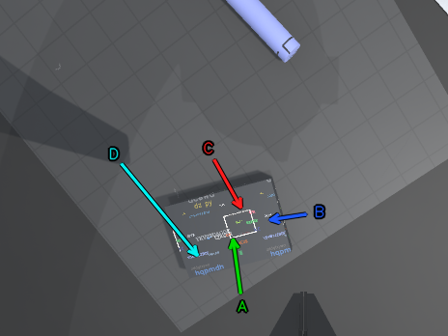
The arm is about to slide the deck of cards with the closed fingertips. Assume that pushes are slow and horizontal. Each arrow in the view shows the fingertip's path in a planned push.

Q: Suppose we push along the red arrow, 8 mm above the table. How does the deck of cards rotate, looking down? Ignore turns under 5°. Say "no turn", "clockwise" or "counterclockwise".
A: clockwise
